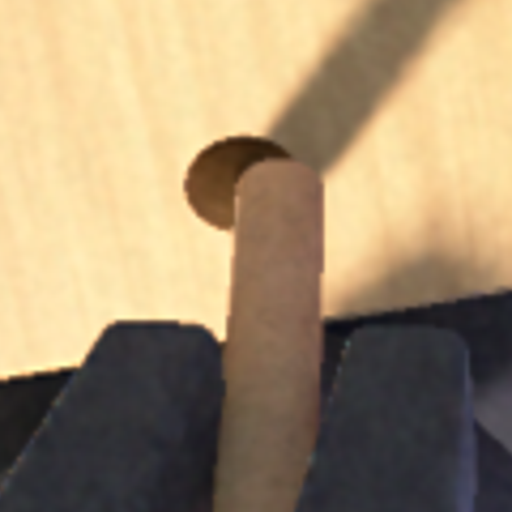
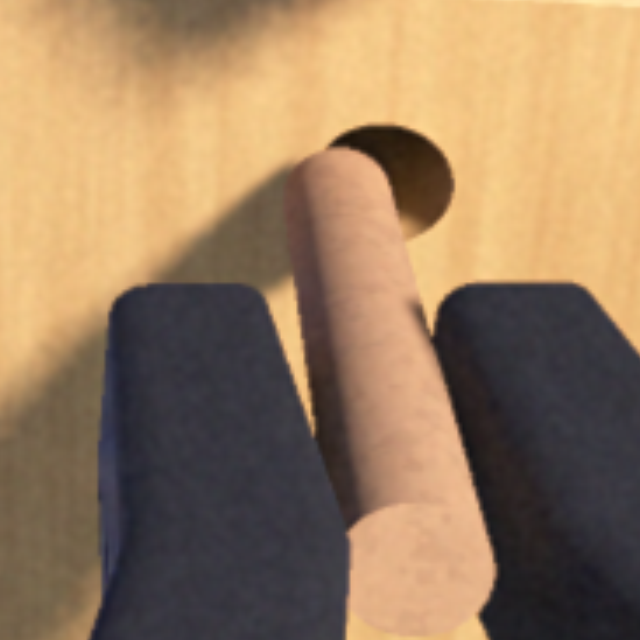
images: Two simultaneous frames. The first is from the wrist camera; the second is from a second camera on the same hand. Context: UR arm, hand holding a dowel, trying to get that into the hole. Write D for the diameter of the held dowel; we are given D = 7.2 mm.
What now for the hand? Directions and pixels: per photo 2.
Swing the dowel's tail end 6° left and 7° farther from the camera, pivoting on its tip. Shift the dowel 3.0 mm right. Then guide it straight in.

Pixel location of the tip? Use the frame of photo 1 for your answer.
(280, 193)

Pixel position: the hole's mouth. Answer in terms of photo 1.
(242, 184)

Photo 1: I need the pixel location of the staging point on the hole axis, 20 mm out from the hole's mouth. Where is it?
(251, 324)

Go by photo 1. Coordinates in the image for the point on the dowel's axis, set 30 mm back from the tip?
(267, 464)

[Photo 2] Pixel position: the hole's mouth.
(382, 184)

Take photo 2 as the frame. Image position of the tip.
(336, 197)

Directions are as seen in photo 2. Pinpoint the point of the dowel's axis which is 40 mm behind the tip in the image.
(402, 517)

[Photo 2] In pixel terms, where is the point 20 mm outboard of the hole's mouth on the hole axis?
(379, 350)

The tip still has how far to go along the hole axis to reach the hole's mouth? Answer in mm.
2.3 mm

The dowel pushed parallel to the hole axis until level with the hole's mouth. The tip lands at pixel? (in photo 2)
(337, 181)

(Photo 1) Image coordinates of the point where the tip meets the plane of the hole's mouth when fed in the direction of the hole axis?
(279, 178)
